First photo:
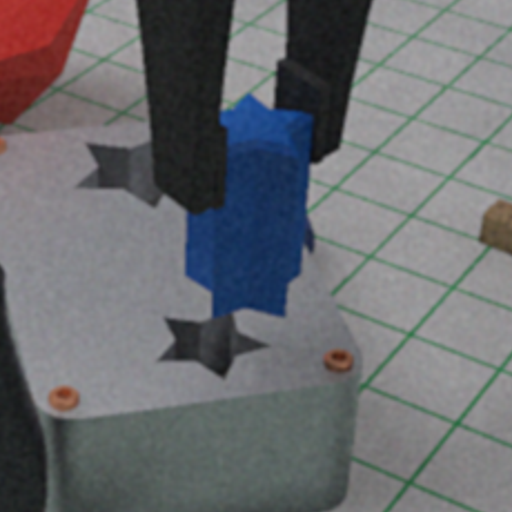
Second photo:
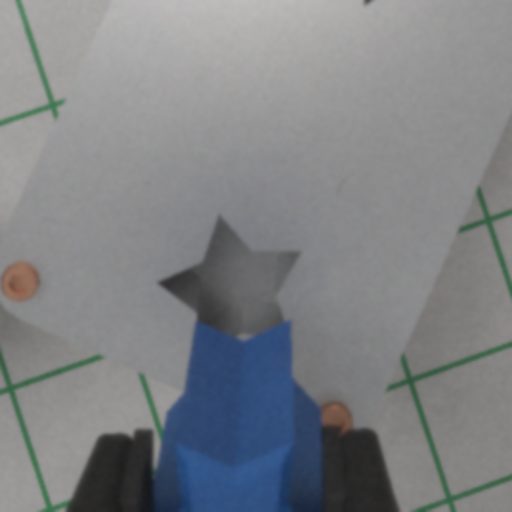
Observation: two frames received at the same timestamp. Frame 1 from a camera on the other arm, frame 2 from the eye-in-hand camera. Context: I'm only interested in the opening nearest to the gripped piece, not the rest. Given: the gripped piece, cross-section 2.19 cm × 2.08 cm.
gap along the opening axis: 16 mm
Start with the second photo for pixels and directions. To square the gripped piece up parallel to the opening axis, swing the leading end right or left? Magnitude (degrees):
1.5 deg left
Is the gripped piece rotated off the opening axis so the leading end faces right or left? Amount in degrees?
1.5 deg right
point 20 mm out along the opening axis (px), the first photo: (212, 257)
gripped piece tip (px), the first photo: (244, 291)
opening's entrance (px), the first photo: (209, 342)
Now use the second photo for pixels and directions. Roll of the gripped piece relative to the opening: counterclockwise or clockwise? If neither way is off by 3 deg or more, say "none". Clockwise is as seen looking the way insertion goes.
counterclockwise
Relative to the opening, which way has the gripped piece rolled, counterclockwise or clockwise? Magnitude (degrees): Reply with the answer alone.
25.4 deg counterclockwise
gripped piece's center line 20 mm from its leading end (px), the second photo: (239, 453)
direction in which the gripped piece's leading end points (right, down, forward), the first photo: [-0.04, 0.74, 0.67]
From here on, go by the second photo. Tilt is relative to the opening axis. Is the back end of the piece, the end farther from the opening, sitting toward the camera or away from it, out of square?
Away from it
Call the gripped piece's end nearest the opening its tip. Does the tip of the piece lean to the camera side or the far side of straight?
It leans to the camera side, by 2.2°.
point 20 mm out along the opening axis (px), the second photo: (232, 340)
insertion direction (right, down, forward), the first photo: [-0.03, 0.77, 0.63]
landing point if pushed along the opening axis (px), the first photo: (240, 358)
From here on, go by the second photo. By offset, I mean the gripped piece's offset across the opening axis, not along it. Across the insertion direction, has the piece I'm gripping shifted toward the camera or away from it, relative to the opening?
It has shifted away from the camera.
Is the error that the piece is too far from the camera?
Yes
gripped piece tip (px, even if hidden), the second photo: (244, 381)
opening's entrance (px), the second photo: (233, 290)
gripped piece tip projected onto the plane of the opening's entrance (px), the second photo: (244, 339)
